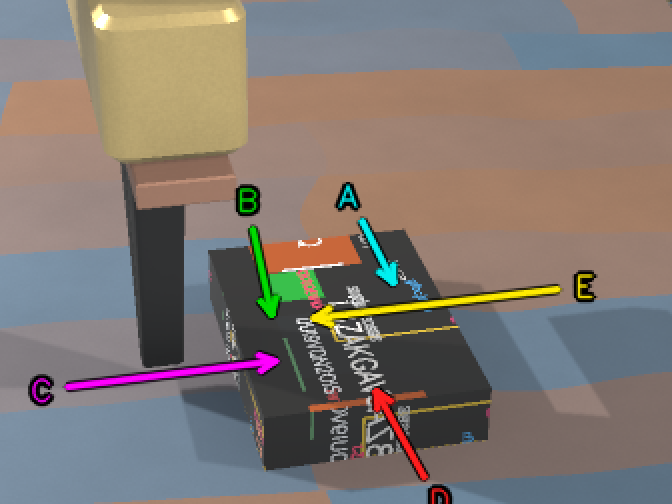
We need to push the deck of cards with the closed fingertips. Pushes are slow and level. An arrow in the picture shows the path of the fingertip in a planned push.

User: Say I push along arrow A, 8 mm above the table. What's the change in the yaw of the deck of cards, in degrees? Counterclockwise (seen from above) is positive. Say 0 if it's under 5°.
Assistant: -10
